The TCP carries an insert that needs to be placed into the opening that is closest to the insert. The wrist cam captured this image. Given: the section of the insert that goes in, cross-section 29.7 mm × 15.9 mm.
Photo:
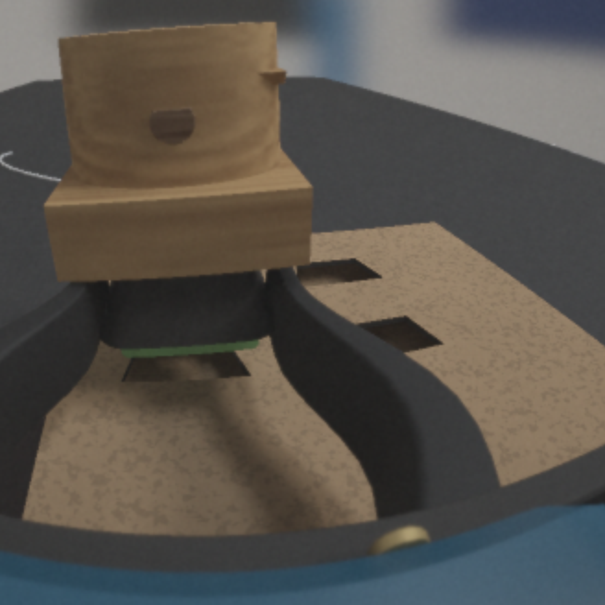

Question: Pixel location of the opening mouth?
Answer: (184, 359)
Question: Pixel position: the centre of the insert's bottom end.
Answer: (189, 333)
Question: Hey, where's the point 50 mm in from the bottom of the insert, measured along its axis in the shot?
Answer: (173, 121)
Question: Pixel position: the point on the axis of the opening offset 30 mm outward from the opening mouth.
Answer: (183, 250)
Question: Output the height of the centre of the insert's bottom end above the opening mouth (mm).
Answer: 9.0 mm
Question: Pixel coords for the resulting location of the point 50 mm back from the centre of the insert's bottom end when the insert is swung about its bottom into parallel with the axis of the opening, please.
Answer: (188, 118)
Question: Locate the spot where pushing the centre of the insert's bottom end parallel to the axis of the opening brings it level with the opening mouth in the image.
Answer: (189, 363)
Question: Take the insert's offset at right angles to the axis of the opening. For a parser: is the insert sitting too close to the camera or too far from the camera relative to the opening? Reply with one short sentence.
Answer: It is too close to the camera.
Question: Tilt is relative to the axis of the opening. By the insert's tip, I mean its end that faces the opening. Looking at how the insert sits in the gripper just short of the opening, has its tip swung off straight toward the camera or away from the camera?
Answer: Its tip has swung 2° away from the camera.
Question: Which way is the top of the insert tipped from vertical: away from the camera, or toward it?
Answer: toward
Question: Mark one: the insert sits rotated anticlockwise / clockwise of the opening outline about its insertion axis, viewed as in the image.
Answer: clockwise
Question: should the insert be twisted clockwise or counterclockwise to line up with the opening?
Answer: counterclockwise
